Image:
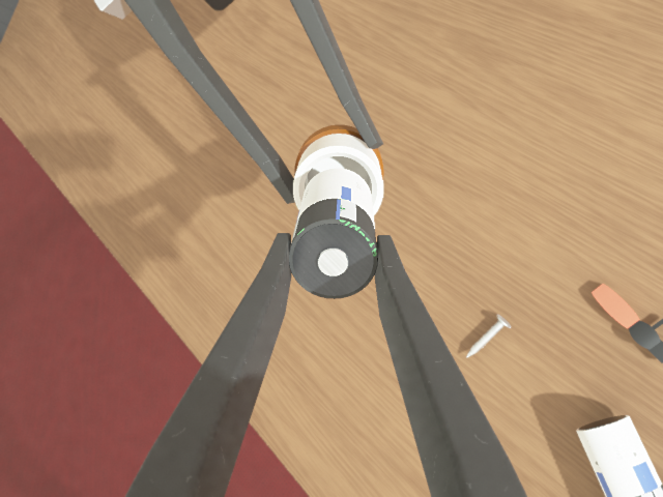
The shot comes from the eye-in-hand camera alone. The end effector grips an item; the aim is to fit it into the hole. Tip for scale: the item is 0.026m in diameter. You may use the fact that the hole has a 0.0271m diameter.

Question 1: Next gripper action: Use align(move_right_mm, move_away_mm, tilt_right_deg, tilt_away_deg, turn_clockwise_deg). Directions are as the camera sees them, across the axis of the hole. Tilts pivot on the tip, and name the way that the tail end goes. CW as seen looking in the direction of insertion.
align(0.0, -0.3, 0, 0, 0)

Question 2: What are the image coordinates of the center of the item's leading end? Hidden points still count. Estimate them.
(337, 201)

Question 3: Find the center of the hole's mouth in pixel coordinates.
(338, 190)

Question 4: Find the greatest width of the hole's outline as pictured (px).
68

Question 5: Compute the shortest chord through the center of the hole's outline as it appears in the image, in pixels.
64

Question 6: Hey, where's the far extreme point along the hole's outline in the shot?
(336, 222)

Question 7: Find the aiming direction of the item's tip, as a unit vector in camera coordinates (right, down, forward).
[0.04, -0.43, 0.90]

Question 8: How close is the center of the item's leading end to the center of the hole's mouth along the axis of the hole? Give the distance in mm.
11.0 mm

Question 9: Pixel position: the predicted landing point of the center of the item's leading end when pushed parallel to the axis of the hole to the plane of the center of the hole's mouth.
(337, 191)

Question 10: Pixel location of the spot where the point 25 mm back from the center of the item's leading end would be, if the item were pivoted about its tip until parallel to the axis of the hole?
(336, 227)

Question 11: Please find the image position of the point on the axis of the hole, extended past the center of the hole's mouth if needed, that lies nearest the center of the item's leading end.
(337, 200)
